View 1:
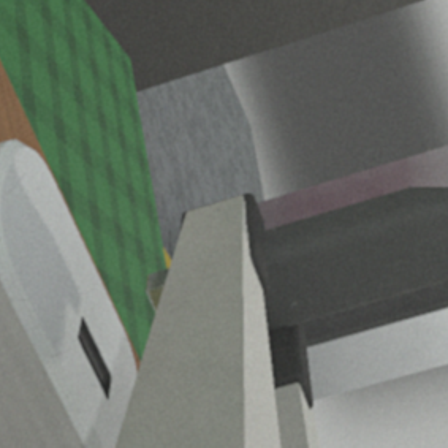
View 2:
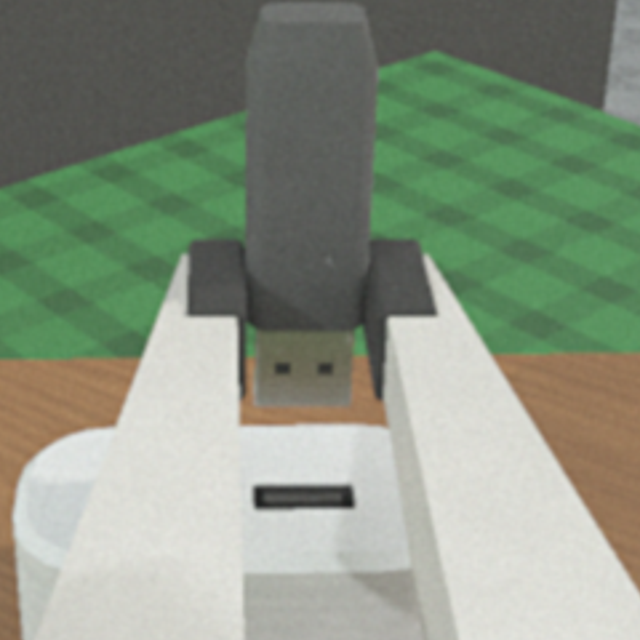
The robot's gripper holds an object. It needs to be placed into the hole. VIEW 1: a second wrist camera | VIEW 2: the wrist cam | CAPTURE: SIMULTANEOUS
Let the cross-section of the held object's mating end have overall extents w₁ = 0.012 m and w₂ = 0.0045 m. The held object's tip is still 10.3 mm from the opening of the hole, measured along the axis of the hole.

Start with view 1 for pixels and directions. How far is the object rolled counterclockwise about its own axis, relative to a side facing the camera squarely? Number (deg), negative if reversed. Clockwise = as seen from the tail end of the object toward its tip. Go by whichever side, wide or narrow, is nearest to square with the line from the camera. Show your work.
Across its tip, its midline runs from (146, 282) to (172, 341)
Square to the camera, that would run from (150, 274) to (169, 350)
So it's rolled about 35° counterclockwise
So: 35
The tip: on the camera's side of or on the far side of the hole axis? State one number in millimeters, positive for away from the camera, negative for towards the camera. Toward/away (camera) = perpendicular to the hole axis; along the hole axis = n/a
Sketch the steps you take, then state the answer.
View 1: tip at (159, 311), hole at (95, 358)
View 2: tip at (301, 398), hole at (303, 496)
Let g be the gap along the axis, d the offset away from view 1's camera, and s the offset downward in view 1
s ≈ -3.9 mm
In view 1 it looks 11.4 mm out along the axis: 0.94 g + 0.34 d = 11.4
In view 2 it looks -0.6 mm across the axis (right is positive): 0.53 d + 0.85 s = -0.6
Solving: g = 10.3 mm, d = 5.1 mm
So: 5.1
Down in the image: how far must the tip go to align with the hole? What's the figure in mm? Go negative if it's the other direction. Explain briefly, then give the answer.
Tip at (159, 311), hole at (95, 358)
Gap along the axis ≈ 10.3 mm
Pushed straight in, it lands at (100, 329)
Its miss has a component of 26.3 px up in the image
Scale that way ≈ 6.66 px/mm
Offset = 26.3 / 6.66 = 3.9 mm
So: 3.9
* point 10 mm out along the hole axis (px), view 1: (155, 340)
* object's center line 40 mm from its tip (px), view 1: (399, 242)
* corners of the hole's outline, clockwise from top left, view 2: (251, 484), (352, 483), (357, 509), (253, 510)
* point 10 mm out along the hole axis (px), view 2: (305, 429)
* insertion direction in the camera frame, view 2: [0.00, 0.89, 0.45]
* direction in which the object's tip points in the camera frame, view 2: [0.00, 0.89, 0.45]
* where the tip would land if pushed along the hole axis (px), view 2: (299, 465)
